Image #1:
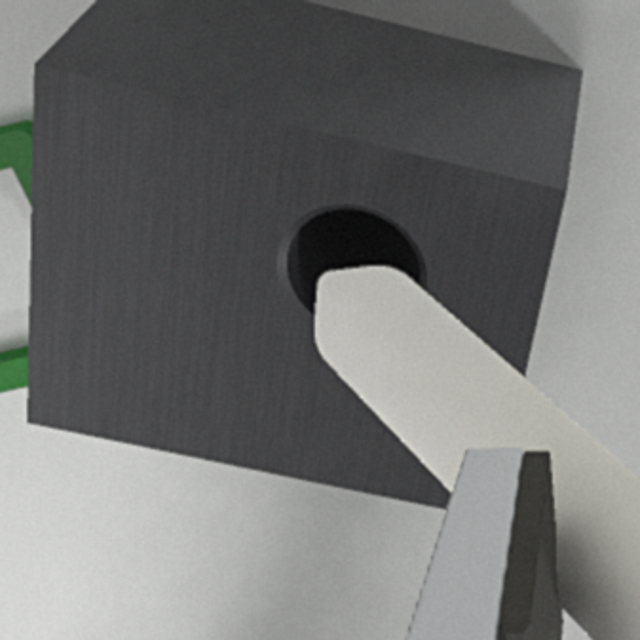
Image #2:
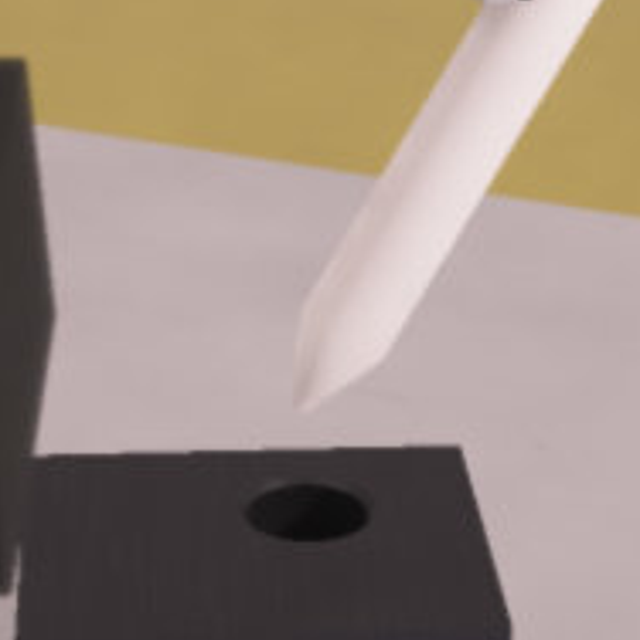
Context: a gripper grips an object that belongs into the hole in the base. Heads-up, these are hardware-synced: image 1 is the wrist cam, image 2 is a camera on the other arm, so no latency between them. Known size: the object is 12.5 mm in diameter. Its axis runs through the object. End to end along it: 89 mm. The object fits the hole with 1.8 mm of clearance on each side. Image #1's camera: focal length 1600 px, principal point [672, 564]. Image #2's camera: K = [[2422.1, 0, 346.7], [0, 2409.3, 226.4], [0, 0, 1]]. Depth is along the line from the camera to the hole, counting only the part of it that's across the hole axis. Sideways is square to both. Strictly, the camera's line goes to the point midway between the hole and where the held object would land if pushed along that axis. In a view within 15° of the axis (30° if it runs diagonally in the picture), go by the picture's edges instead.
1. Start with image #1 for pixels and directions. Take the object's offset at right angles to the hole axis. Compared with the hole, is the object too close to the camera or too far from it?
Too close

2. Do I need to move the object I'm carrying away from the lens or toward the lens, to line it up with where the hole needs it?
I need to move it away from the lens.

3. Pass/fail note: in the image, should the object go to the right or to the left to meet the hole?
To the right

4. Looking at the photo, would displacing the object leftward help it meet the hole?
No

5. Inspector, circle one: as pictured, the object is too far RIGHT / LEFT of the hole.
Left

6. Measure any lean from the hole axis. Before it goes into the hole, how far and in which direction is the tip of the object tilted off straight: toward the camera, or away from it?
15.9° away from the camera

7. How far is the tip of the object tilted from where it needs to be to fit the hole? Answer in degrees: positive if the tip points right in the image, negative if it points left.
-27.7°
